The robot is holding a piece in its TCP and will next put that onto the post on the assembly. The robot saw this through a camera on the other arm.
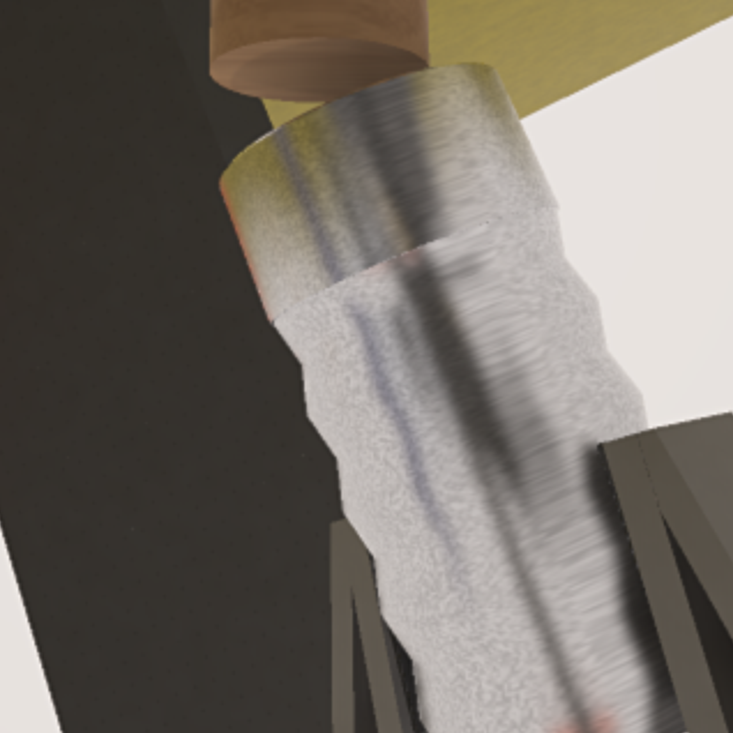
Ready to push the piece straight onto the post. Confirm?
Not yet. Tilt the piece's tail end 21° left, pivoting on its leading end. Move the piece 4.0 mm left and 2.7 mm towards the camera. Then guide it straight on.
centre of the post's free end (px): x=319, y=73
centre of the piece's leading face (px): x=359, y=132
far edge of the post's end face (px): x=321, y=102
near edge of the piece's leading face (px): x=360, y=87
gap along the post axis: 5.5 mm
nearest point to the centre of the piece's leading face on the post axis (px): x=319, y=126
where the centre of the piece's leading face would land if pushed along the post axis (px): x=358, y=80
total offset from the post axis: 4.8 mm
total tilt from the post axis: 21°
